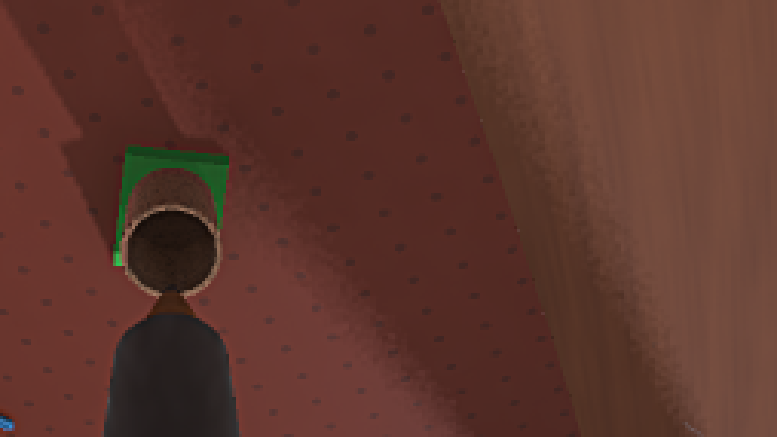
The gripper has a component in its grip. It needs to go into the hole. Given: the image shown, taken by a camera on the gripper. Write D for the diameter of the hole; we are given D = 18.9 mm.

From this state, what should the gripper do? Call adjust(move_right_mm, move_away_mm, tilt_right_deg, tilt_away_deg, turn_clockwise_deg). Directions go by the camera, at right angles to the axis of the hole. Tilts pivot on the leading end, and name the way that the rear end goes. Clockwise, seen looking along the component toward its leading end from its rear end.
adjust(0.0, -0.2, 0, 0, 0)

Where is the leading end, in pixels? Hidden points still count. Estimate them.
(171, 288)

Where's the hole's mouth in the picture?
(171, 252)

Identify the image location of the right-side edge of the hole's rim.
(216, 252)

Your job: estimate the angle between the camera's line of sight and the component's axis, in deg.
18

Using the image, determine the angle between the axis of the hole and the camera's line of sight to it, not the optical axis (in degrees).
16

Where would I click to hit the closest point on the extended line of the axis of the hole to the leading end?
(171, 287)

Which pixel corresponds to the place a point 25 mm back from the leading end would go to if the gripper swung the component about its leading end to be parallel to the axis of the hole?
(171, 334)

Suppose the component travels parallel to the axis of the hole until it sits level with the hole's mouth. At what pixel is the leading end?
(171, 253)

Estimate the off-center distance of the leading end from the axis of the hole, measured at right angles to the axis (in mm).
0.2
